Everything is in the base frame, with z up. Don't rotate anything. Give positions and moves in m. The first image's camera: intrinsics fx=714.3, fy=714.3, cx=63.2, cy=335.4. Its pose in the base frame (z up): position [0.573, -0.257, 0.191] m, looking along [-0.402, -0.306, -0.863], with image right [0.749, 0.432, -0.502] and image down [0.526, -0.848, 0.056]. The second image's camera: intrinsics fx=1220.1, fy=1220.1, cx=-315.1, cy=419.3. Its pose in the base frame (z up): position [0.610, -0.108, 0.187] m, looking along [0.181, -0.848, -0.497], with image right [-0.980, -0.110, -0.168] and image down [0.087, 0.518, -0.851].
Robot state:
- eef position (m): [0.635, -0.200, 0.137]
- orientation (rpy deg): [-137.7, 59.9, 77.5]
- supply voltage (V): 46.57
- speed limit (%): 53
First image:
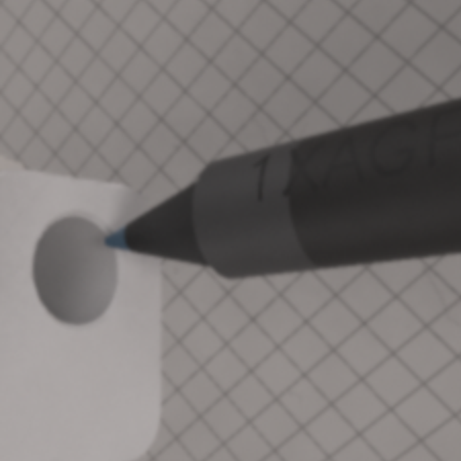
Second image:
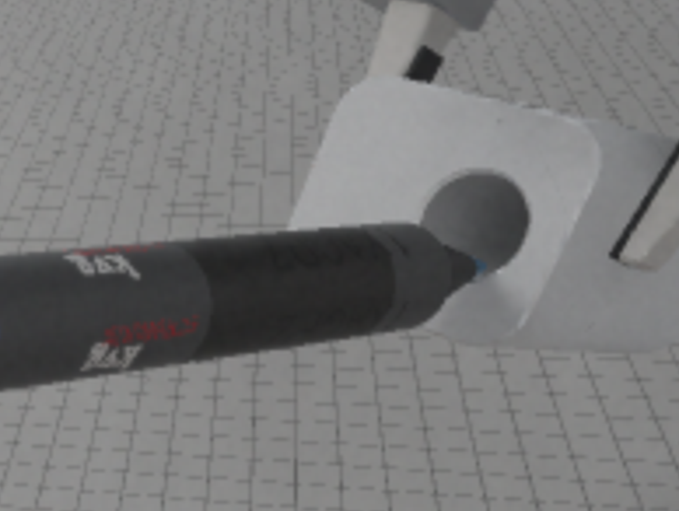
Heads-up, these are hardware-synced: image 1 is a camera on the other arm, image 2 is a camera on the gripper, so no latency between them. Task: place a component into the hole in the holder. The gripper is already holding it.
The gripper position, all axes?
[0.635, -0.200, 0.137]

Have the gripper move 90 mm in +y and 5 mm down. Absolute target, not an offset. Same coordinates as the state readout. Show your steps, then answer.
Now at [0.635, -0.200, 0.137]
Move by [0.000, 0.090, -0.005]
x: 0.635 + 0.000 = 0.635
y: -0.200 + 0.090 = -0.110
z: 0.137 - 0.005 = 0.132
=> [0.635, -0.110, 0.132]

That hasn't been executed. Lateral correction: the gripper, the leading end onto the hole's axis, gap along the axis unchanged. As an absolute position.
[0.636, -0.204, 0.141]
